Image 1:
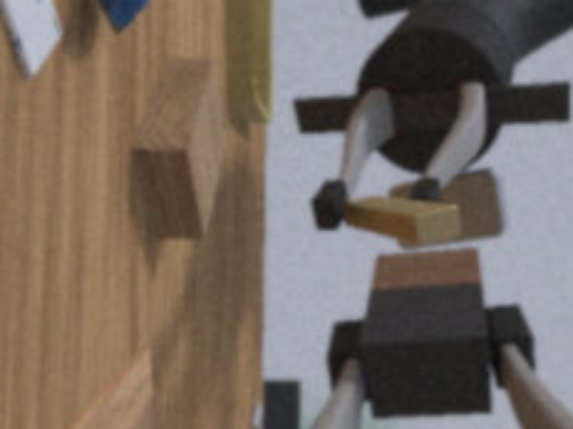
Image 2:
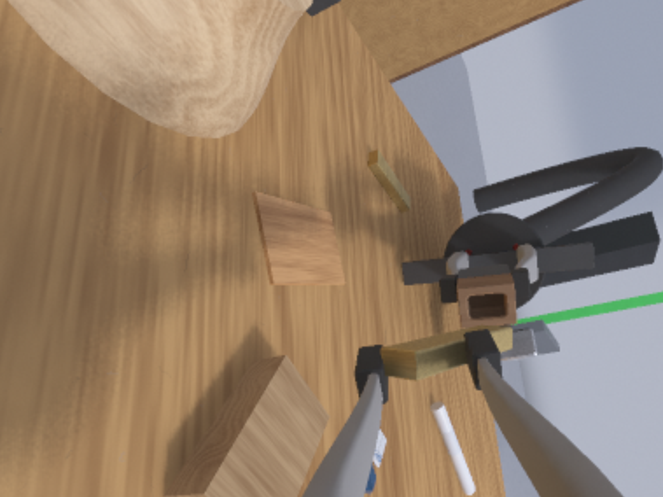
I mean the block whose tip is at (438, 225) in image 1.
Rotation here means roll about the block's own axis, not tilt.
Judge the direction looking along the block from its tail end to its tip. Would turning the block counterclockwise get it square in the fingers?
Yes
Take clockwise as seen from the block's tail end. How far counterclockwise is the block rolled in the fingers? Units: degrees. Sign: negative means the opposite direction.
-8
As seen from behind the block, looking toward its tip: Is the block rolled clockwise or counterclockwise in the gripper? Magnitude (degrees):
Clockwise, 8°
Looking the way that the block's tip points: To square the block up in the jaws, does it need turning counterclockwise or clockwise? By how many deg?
Counterclockwise, 8°
